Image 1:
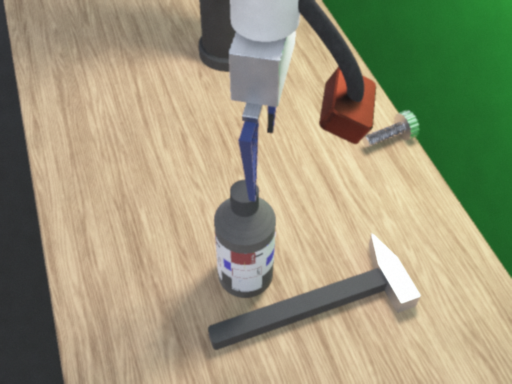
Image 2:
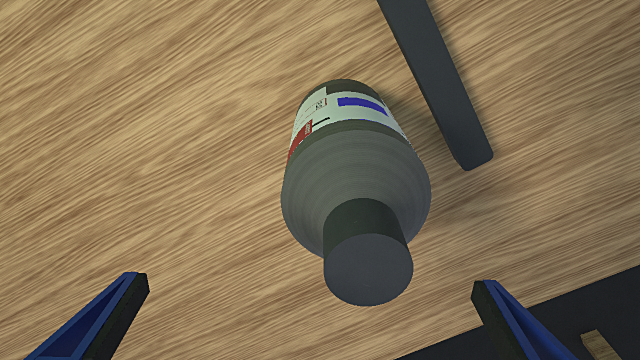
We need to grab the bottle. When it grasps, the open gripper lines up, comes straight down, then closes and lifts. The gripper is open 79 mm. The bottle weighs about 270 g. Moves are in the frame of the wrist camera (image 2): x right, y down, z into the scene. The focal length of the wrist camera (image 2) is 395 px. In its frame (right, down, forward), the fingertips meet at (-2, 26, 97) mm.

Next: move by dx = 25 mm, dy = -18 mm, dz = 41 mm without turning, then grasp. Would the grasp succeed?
No.
